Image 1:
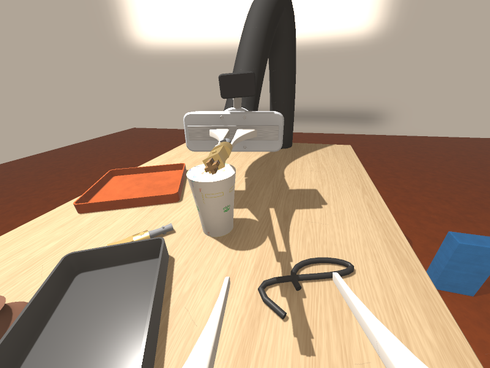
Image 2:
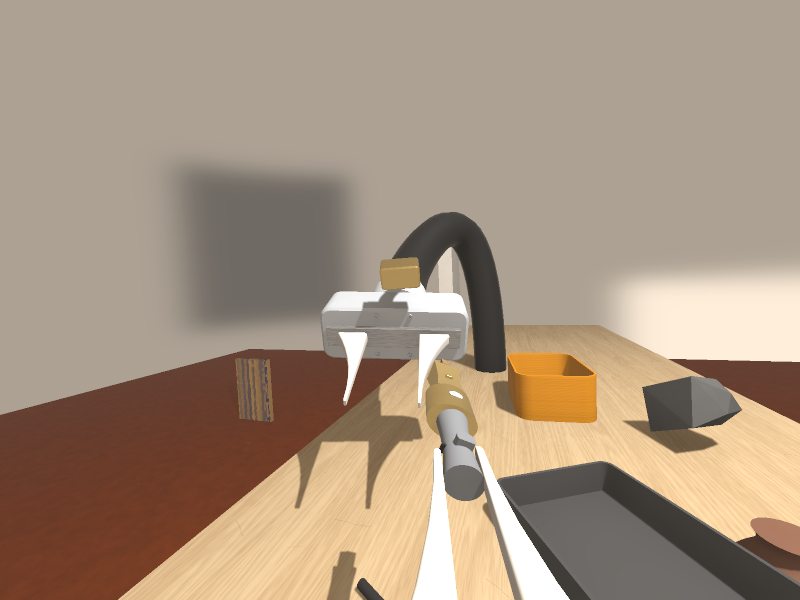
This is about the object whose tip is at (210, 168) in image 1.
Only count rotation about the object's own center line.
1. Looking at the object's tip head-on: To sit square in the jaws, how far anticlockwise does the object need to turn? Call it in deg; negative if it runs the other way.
-25

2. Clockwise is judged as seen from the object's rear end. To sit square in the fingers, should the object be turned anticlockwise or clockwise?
Anticlockwise
